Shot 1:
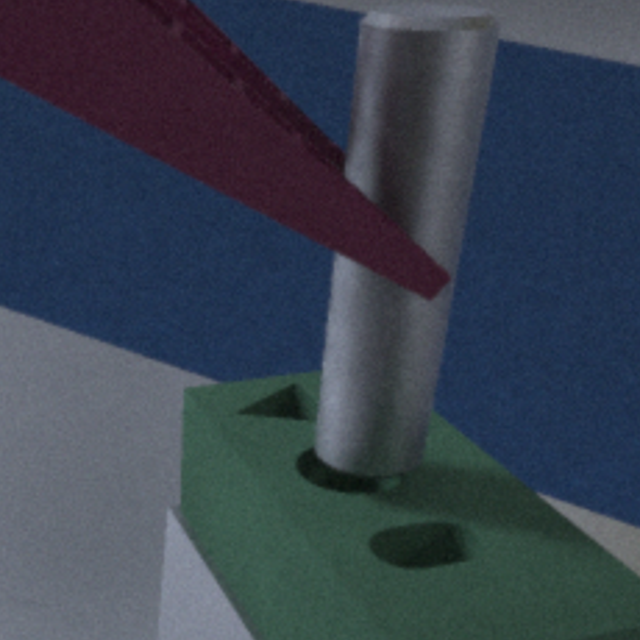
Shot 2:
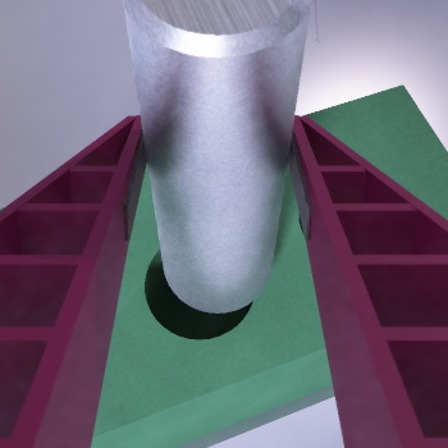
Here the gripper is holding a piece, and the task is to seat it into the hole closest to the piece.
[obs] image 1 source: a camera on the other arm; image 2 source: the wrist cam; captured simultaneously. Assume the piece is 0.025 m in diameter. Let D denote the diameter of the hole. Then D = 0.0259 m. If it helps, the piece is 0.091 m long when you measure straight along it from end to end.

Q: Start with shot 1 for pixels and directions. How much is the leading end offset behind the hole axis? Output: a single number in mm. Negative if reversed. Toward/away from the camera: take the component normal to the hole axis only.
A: -3.5
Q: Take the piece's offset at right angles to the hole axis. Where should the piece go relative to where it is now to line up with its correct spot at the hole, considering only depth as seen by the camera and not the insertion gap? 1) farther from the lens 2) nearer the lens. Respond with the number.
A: 1
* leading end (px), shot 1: (367, 456)
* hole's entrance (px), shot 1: (349, 467)
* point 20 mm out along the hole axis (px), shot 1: (360, 389)
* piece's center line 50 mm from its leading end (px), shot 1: (398, 239)
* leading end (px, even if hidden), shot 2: (217, 262)
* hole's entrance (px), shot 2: (200, 283)
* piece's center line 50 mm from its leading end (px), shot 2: (217, 144)
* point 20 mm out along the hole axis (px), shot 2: (198, 246)
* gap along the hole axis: 5.0 mm
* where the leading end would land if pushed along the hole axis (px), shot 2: (217, 271)
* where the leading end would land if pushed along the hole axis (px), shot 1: (364, 475)
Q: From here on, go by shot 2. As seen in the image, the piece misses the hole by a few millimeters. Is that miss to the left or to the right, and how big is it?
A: To the right, 4.2 mm
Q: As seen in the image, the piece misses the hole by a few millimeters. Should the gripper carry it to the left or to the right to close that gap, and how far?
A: To the left, 4.2 mm
